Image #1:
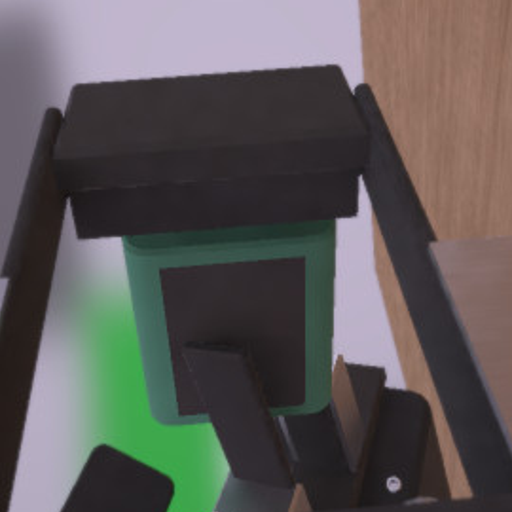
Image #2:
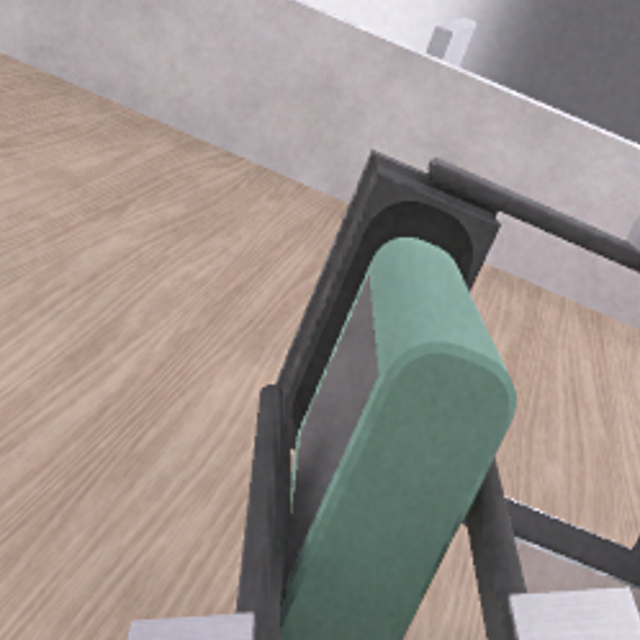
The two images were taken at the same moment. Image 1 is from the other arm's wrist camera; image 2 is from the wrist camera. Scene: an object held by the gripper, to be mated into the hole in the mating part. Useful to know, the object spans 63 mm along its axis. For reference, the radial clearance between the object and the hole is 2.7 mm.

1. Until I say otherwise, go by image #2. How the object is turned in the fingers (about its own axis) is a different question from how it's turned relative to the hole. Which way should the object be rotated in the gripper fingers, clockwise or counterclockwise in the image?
Counterclockwise
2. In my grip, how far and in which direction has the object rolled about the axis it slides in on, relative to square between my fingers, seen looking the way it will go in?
26° clockwise
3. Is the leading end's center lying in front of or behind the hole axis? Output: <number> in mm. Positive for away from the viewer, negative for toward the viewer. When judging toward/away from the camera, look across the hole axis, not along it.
2
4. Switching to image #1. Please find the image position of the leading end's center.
(228, 221)
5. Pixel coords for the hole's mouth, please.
(215, 191)
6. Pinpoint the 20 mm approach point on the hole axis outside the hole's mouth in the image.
(220, 256)
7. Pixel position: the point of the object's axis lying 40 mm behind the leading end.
(236, 337)
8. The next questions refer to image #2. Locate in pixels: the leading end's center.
(375, 362)
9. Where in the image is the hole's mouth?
(380, 336)
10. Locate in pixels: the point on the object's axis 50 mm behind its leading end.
(385, 480)
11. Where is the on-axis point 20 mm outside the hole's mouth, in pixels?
(383, 370)
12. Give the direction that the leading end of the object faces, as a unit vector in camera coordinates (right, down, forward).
[-0.04, -0.32, 0.95]
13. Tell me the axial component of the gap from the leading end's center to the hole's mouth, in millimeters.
9 mm
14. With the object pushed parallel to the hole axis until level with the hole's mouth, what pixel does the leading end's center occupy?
(374, 347)
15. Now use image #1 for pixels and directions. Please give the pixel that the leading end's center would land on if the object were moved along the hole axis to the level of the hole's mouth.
(226, 190)
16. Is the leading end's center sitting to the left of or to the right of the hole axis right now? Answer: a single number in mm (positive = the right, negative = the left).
3
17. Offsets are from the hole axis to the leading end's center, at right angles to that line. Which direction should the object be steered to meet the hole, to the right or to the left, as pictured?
It should be steered to the left.
